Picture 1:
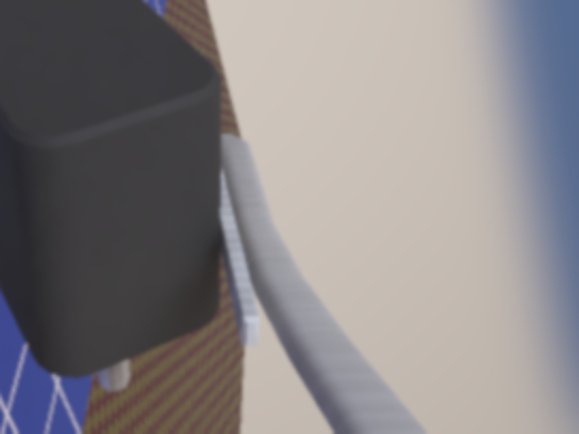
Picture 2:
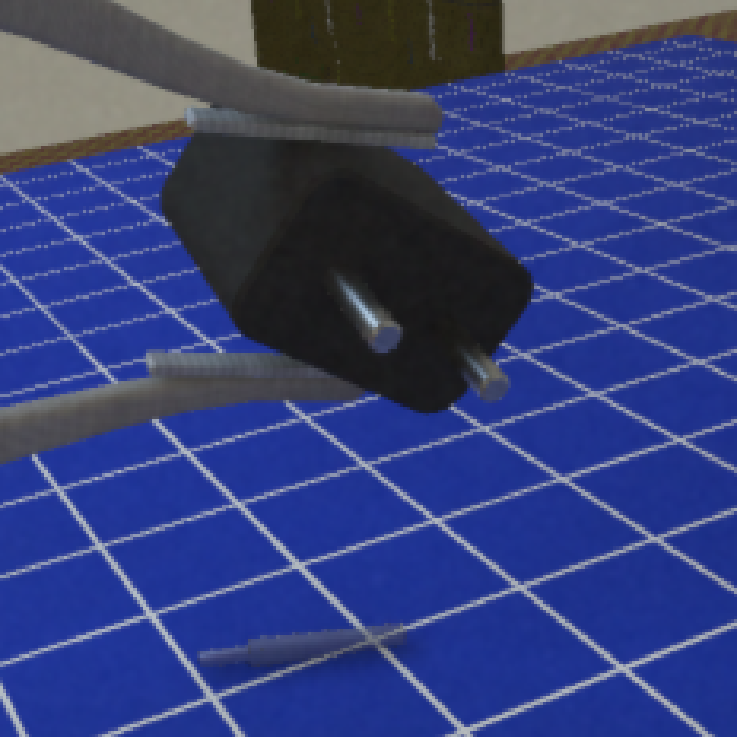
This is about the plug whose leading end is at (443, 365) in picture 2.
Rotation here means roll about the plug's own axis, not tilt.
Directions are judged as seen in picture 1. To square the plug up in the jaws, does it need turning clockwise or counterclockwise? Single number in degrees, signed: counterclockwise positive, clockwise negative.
-23
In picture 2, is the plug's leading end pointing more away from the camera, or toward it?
Toward
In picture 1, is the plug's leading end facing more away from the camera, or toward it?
Away
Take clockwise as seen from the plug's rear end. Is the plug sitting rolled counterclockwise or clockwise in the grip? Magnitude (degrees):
23° counterclockwise
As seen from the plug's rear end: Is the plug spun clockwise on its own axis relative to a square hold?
No
